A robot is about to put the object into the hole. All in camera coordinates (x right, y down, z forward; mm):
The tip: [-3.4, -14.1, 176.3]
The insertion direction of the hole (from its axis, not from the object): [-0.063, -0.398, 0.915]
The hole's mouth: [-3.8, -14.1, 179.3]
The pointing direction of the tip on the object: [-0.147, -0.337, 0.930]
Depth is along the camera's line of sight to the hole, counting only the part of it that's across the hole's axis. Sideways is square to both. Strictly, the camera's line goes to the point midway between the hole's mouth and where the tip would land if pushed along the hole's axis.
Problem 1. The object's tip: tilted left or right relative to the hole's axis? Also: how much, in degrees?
left, 5°
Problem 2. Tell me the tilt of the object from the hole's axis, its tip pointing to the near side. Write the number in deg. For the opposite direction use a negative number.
-3
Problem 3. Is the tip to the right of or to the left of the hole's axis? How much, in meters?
right, 0.0004 m
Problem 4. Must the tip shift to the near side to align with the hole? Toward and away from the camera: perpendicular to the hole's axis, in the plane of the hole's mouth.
no
